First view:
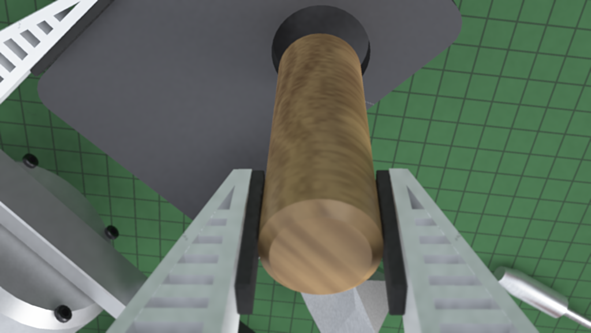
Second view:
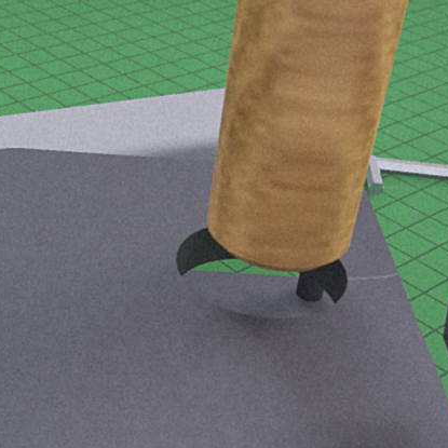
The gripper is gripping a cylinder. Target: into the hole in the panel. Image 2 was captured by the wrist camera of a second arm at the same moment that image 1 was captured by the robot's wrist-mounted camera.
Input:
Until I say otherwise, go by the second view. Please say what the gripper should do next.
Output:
It's lined up and straight, so push it straight in.
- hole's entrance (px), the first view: [320, 53]
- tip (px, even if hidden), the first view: [319, 69]
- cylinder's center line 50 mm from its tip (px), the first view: [320, 184]
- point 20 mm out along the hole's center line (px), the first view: [321, 88]
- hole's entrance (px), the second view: [261, 266]
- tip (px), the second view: [276, 240]
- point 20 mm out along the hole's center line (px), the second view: [283, 144]
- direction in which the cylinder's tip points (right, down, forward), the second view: [-0.08, 0.82, 0.57]
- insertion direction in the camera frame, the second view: [-0.08, 0.82, 0.57]
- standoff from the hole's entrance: 5.6 mm
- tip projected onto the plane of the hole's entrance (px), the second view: [269, 272]
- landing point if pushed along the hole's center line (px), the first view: [319, 59]
